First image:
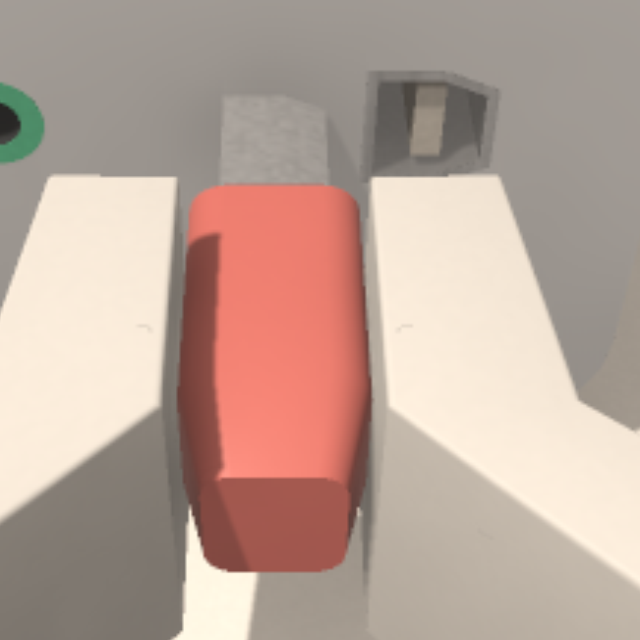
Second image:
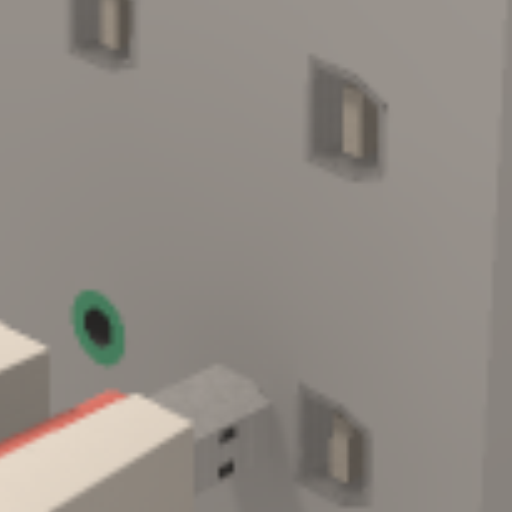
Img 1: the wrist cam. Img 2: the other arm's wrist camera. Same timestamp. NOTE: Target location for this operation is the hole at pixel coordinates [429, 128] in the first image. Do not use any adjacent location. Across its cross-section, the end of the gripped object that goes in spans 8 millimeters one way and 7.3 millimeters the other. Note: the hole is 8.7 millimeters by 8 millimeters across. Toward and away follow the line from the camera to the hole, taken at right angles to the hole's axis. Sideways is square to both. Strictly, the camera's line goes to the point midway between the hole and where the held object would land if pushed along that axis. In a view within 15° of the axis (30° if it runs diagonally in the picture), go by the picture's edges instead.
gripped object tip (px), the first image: [274, 137]
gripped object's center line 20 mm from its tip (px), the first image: [274, 339]
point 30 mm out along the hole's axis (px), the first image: [471, 454]
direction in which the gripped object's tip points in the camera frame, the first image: [0.00, -0.60, 0.80]
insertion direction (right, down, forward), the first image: [0.00, -0.60, 0.80]
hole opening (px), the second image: [333, 451]
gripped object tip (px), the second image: [245, 414]
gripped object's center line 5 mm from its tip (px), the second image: [205, 434]
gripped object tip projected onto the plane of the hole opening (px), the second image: [247, 414]
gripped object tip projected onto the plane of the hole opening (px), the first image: [274, 136]

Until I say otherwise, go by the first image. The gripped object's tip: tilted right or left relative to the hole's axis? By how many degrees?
0 degrees

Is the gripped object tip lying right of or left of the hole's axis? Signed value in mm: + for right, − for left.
-11.4
